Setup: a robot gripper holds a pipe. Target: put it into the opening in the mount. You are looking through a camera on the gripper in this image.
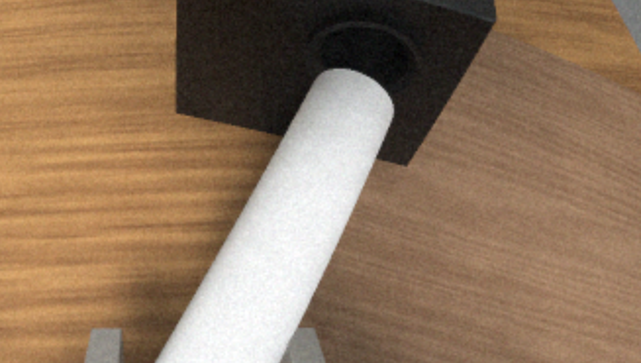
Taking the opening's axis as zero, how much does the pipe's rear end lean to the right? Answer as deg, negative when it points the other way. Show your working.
Leading end at (352,101)
50 mm back along its center line: (275,255)
If it were straight, that would be at (329,275)
The difference has a component of 56.2 px to the left
At about 4.39 px/mm, that's 56.2 / 4.39 = 12.8 mm
Its rear end leans asin(12.8 / 50) = 15° that way, so its leading end points to the right
So: -15
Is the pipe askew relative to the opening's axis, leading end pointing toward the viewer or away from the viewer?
Away
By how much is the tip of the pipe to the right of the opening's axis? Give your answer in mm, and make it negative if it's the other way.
-2.1
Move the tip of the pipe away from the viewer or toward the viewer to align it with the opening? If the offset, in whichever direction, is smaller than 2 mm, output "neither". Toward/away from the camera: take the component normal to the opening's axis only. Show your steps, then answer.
Leading end at (352,101), opening at (364,65)
Gap along the axis ≈ 4.5 mm
Pushed straight in, it lands at (354,88)
Its miss has a component of 24.6 px away from the viewer
Scale that way ≈ 2.48 px/mm
Offset = 24.6 / 2.48 = 9.9 mm
So: Toward
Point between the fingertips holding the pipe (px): (203,351)
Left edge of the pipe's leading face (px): (313,88)
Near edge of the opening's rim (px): (366,33)
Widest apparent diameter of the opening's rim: 90 px
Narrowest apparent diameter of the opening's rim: 61 px
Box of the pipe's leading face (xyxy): [313, 68, 393, 131]
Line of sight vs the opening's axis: 48°
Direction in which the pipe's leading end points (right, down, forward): [0.49, -0.79, 0.36]
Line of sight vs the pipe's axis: 50°
